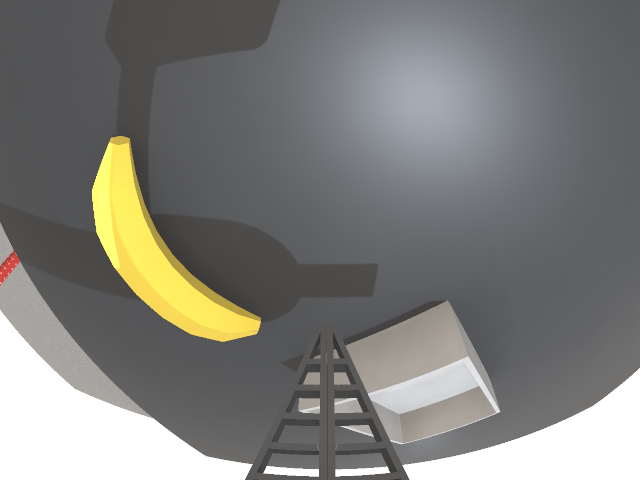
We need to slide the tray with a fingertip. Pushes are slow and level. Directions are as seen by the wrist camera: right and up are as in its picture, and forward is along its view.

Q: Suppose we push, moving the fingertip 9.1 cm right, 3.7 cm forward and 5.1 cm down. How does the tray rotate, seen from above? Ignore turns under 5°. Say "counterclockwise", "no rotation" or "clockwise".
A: clockwise

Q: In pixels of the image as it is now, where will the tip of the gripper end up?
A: [455, 374]

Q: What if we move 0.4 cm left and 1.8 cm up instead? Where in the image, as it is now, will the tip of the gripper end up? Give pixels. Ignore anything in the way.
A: [317, 293]

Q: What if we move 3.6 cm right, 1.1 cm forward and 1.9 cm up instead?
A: [397, 285]

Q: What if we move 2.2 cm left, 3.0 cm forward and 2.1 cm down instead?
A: [287, 347]

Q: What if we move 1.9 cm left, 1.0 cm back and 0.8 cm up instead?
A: [283, 318]

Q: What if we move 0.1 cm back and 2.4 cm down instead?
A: [326, 376]
